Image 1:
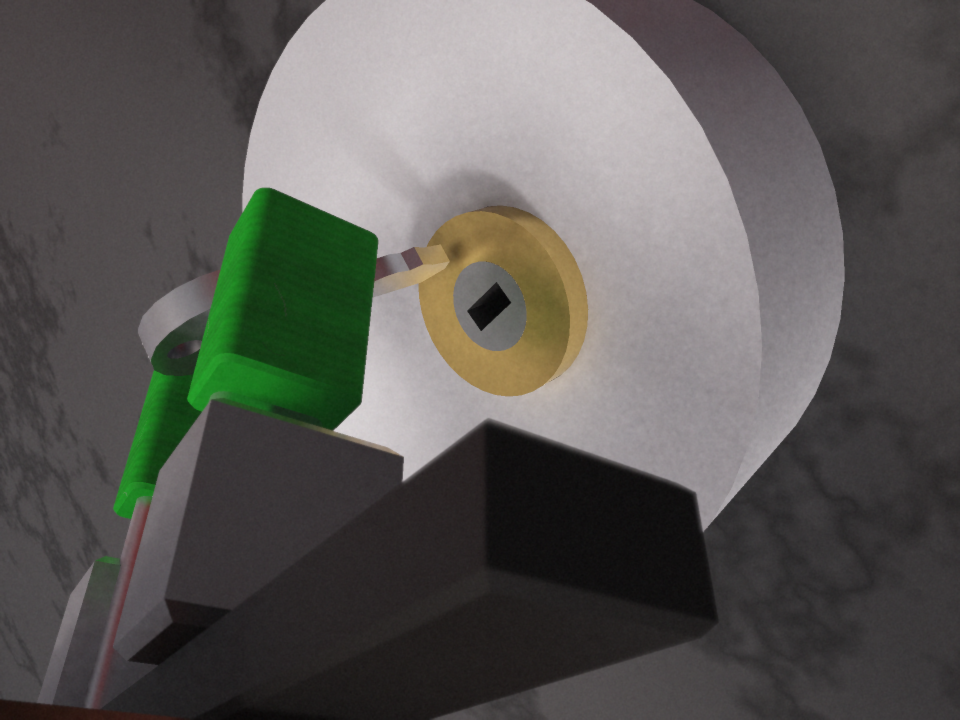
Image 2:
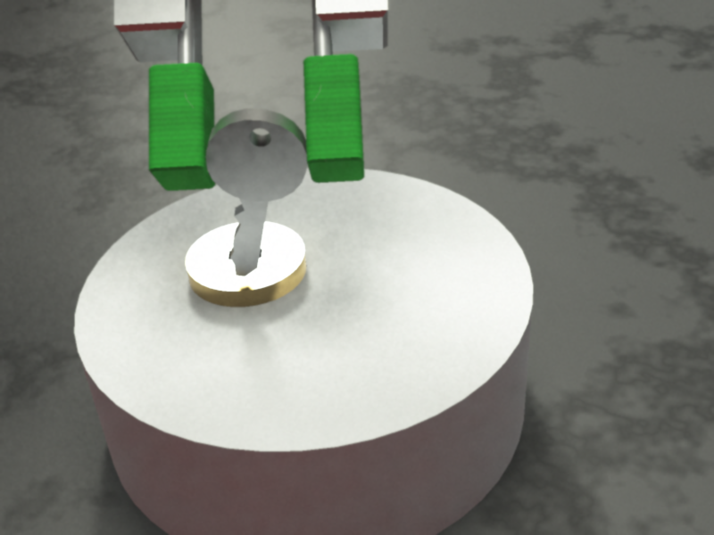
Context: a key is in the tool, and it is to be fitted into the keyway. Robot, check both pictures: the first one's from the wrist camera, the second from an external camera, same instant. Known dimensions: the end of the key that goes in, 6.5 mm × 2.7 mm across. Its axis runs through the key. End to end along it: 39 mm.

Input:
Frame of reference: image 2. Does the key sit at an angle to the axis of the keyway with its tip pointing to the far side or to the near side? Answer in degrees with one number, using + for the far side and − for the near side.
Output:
9
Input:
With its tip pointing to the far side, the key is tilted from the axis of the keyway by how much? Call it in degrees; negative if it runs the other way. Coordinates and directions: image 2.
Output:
9
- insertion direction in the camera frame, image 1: [0.62, -0.31, 0.72]
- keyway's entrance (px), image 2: (245, 254)
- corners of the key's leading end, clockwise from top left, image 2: (236, 266), (246, 268), (245, 277), (235, 275)
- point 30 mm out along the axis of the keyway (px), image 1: (317, 379)
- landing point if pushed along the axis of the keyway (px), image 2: (242, 279)
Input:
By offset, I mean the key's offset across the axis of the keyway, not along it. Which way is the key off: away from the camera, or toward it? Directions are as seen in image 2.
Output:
toward
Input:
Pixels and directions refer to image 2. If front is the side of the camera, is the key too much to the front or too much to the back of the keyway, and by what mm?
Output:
Too much to the front, 9 mm.
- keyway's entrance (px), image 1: (488, 306)
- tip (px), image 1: (442, 256)
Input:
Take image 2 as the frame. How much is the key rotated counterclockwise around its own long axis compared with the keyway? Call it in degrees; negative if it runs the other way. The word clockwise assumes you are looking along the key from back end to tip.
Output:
-1
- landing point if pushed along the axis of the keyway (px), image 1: (451, 253)
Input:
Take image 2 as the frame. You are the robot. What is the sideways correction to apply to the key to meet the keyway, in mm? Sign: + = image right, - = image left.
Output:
+2 mm
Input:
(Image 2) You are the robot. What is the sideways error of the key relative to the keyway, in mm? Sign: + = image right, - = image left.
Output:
-2 mm
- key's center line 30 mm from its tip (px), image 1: (228, 320)
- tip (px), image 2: (240, 271)
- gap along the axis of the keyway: 2 mm
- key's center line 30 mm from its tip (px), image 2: (257, 156)
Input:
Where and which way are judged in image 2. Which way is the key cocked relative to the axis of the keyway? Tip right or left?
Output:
left
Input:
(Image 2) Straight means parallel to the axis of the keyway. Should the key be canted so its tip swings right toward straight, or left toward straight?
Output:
Right
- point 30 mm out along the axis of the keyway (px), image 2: (225, 131)
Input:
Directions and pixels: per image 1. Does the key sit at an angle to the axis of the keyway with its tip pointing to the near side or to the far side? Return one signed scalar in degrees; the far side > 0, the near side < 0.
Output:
-15
